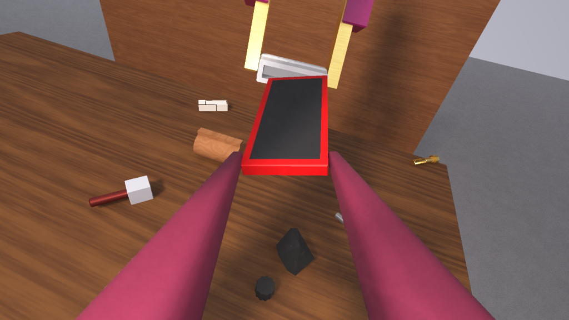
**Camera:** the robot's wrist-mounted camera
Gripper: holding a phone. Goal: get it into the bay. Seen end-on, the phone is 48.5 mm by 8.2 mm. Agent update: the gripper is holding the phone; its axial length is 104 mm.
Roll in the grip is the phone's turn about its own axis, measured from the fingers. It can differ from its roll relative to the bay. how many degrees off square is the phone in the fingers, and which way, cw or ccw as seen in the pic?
6° ccw

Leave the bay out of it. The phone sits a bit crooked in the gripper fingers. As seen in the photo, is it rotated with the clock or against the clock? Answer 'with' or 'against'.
against

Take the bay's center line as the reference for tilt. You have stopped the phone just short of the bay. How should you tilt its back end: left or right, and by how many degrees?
Right, 6°

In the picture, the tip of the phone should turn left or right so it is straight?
left

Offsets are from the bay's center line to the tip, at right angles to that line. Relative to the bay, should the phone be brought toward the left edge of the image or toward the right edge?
It should be brought toward the left edge.

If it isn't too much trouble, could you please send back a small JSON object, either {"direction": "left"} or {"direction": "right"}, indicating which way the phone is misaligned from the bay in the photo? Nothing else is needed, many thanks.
{"direction": "right"}

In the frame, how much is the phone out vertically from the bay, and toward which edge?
1 mm, toward the bottom edge

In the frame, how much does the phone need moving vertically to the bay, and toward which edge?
1 mm, toward the top edge

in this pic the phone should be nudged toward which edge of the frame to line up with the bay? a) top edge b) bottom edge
a

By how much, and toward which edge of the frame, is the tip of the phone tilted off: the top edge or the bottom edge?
16° toward the top edge

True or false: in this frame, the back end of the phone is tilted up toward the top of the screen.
False

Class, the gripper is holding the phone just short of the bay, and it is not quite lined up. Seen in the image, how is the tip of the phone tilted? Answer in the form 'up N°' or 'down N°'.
up 16°

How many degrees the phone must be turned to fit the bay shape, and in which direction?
18° clockwise
